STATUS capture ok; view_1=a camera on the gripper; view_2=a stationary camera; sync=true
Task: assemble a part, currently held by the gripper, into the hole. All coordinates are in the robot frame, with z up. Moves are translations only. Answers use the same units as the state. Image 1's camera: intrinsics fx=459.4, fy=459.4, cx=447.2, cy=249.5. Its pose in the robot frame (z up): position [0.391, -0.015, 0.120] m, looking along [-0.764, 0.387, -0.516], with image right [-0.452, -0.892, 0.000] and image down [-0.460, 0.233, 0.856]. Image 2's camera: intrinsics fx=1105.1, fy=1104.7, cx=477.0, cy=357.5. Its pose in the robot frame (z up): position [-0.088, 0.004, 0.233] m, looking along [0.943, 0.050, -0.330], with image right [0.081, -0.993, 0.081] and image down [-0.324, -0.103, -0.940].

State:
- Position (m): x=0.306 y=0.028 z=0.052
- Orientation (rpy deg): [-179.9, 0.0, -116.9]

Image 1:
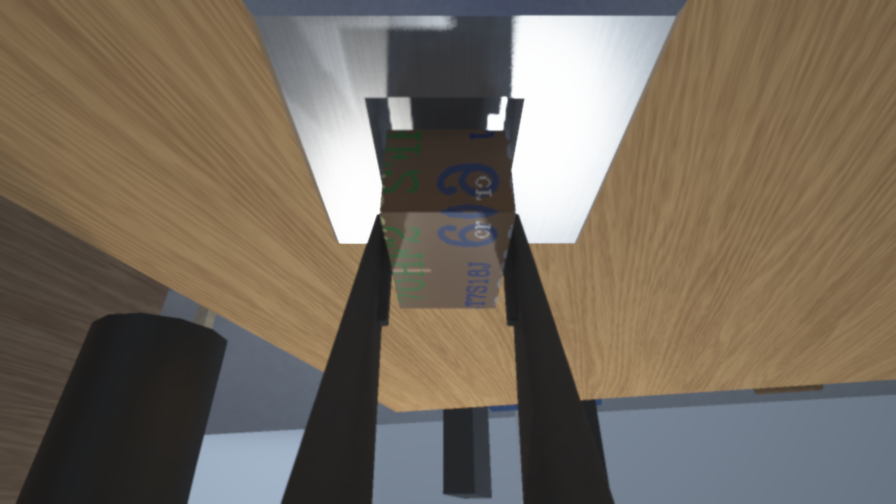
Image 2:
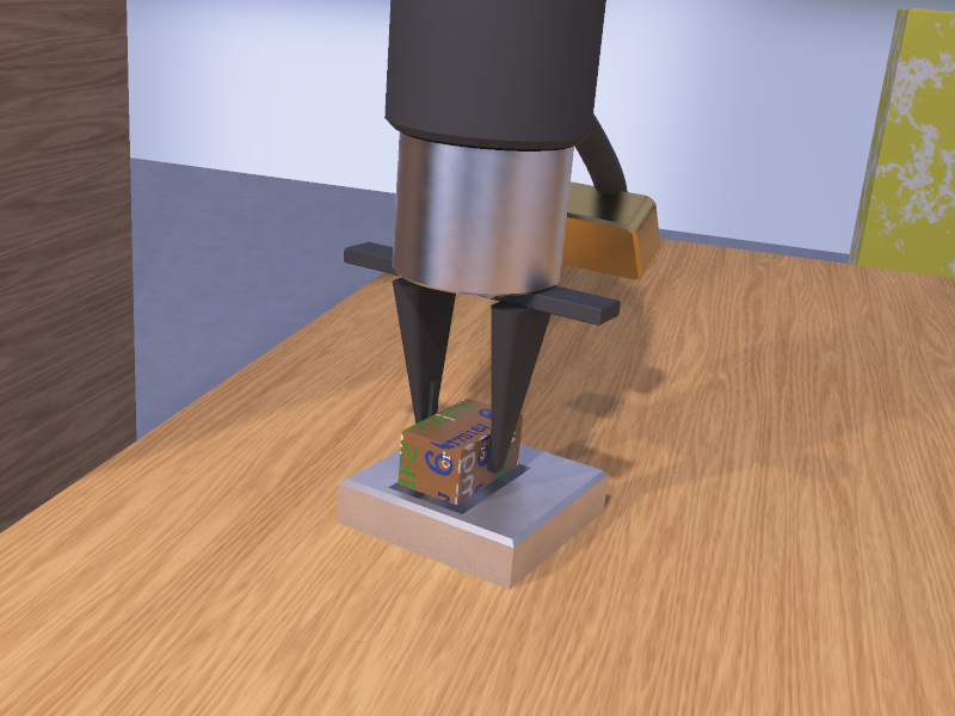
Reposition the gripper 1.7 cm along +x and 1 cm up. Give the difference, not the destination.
x=0.017 y=0.000 z=0.010

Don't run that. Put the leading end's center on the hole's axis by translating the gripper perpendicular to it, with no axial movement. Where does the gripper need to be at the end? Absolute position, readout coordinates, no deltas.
x=0.309 y=0.027 z=0.052
